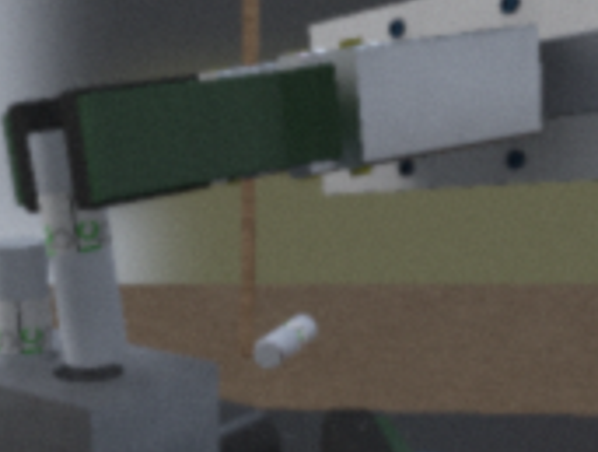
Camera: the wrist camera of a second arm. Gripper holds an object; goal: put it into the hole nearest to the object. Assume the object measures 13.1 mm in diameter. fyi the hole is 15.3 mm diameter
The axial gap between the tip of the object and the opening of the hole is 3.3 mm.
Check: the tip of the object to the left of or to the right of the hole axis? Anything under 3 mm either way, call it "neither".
neither

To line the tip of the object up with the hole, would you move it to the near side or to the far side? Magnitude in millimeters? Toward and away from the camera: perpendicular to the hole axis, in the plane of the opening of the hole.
Hard to tell from this view: probably between 4.0 mm to the near side and 7.0 mm to the far side. I'd look again from closer, or from another side.

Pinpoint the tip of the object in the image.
[97, 360]

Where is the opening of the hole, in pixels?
[89, 371]

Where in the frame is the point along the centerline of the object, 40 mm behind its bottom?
[66, 162]

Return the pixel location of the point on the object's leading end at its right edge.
[125, 356]

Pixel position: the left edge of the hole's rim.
[52, 373]

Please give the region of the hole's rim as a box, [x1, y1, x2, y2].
[53, 361, 125, 382]

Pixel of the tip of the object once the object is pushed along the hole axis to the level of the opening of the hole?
[98, 375]

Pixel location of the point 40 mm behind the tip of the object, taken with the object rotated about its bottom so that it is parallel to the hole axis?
[89, 160]
